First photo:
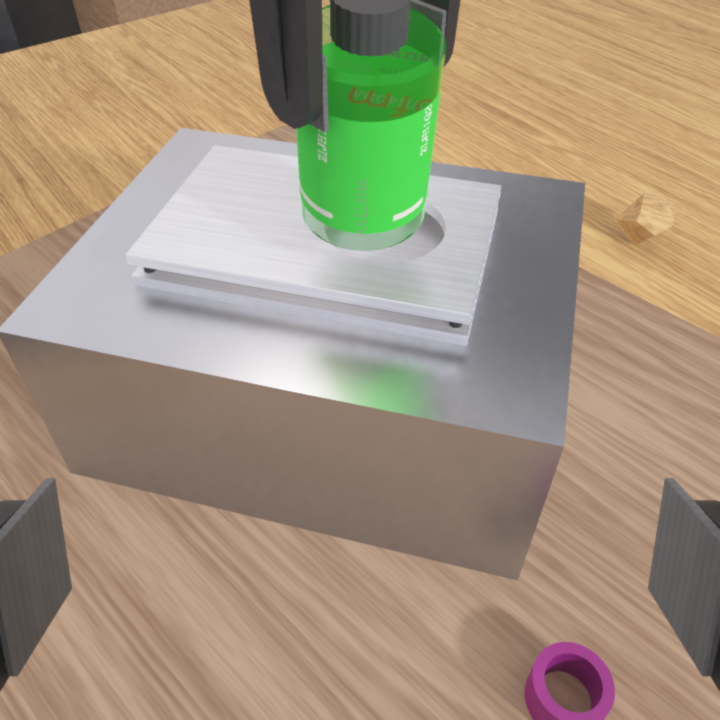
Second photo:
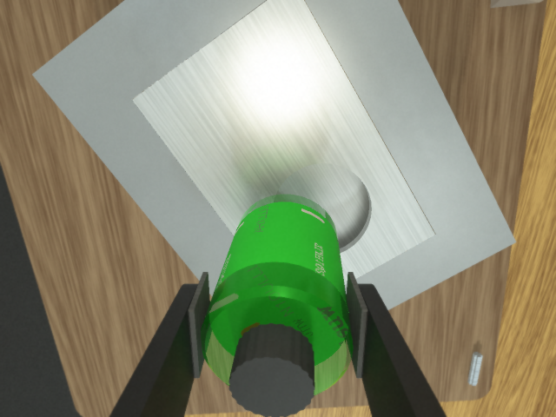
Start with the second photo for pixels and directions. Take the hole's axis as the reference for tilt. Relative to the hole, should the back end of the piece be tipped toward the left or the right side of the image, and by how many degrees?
Toward the right side, 5 degrees
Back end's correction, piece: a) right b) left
a
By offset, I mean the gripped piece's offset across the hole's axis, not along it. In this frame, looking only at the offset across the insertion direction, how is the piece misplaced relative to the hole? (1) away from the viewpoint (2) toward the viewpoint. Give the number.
1
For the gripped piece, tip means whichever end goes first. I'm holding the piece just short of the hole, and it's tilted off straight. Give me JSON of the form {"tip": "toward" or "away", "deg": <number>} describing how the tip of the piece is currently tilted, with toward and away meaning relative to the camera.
{"tip": "toward", "deg": 6}
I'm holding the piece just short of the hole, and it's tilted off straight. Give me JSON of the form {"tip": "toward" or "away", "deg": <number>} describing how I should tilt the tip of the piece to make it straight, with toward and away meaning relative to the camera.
{"tip": "away", "deg": 6}
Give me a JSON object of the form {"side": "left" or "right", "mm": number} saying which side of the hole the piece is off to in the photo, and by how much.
{"side": "left", "mm": 18.7}
